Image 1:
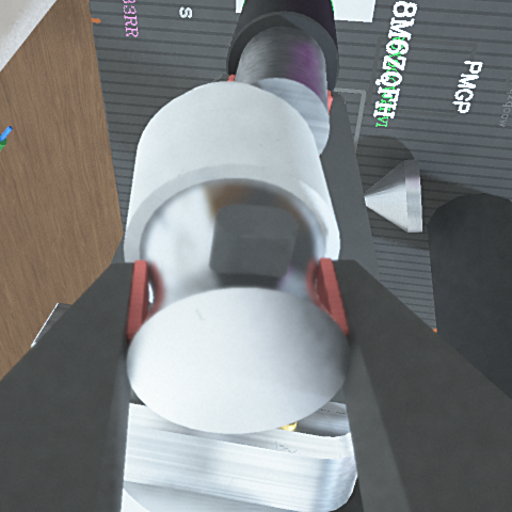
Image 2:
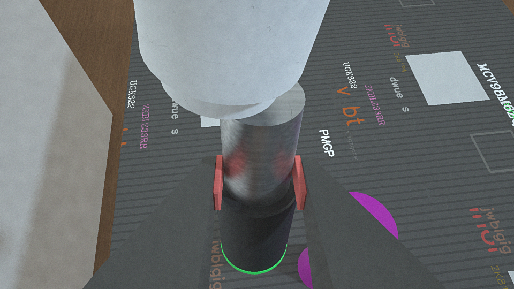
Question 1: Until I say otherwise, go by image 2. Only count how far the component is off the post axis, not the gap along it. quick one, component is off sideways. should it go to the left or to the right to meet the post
to the right

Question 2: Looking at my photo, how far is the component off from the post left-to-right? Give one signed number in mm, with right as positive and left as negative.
-9.5 mm

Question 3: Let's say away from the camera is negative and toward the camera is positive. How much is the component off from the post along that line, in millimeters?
+1.5 mm

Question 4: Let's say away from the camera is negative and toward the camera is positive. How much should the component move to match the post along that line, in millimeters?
-1.5 mm

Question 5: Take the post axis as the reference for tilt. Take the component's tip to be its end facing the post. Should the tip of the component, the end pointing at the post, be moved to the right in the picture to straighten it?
Yes

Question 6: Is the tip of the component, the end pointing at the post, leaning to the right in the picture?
No

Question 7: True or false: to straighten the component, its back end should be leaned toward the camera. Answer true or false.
false

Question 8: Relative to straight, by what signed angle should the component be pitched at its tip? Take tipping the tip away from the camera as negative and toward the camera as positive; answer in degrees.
+5°

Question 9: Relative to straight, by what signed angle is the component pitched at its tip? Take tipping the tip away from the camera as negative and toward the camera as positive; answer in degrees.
-5°
